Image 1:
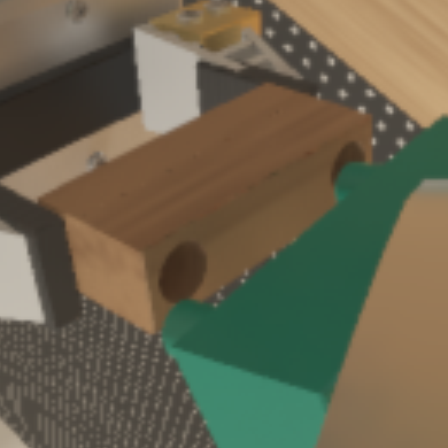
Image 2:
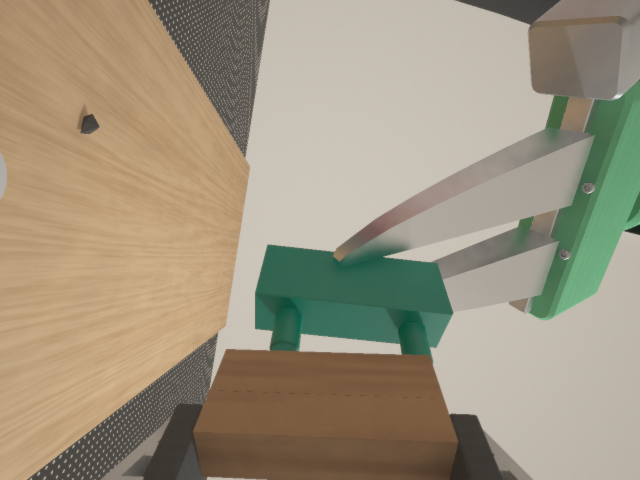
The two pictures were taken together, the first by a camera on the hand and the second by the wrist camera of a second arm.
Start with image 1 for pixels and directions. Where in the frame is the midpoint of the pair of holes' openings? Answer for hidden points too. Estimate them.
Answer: (272, 215)
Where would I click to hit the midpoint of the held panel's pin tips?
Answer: (272, 252)
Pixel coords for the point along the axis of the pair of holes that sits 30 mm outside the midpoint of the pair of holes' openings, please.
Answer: (439, 283)
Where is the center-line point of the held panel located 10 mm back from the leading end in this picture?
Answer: (324, 262)
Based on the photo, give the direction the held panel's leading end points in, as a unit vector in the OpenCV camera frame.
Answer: [-0.83, -0.11, 0.55]
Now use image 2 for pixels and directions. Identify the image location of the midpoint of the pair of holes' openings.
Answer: (326, 371)
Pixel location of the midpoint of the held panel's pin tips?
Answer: (351, 358)
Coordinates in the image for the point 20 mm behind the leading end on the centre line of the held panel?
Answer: (350, 304)
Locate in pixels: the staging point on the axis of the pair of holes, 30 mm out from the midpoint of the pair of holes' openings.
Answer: (328, 305)
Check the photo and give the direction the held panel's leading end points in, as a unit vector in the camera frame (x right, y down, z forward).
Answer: [-0.04, 0.60, -0.80]
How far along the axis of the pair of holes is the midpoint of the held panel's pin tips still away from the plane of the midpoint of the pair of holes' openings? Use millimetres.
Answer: 6.0 mm
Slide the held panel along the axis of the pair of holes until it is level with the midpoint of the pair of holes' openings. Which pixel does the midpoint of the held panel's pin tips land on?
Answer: (352, 374)
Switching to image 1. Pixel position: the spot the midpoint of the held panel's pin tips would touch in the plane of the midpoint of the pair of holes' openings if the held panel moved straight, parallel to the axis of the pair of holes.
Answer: (242, 239)
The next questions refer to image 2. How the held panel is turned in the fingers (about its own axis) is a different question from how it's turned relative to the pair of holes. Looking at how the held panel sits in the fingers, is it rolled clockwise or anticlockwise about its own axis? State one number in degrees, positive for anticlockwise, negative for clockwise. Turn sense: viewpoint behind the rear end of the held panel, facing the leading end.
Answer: 6
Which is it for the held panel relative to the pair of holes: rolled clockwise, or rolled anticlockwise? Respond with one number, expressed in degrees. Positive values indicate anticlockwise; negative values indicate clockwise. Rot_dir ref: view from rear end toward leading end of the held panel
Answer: 6
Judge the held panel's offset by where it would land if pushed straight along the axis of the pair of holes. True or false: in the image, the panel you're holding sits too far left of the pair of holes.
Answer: False
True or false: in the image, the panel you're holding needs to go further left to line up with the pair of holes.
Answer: True
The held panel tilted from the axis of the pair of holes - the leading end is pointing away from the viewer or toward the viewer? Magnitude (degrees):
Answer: 13° away
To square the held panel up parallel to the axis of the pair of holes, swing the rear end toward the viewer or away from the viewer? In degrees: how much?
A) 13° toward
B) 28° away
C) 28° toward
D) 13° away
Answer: D
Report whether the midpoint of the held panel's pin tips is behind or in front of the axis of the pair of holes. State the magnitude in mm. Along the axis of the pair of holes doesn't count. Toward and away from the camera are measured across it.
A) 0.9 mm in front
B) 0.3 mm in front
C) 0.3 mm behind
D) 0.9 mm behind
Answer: D
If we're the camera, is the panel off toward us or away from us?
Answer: away from us
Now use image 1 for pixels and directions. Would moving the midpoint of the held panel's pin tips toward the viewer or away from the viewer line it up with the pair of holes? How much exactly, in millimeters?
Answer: 4.7 mm away
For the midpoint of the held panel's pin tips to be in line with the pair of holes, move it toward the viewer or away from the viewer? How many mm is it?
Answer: 4.7 mm away
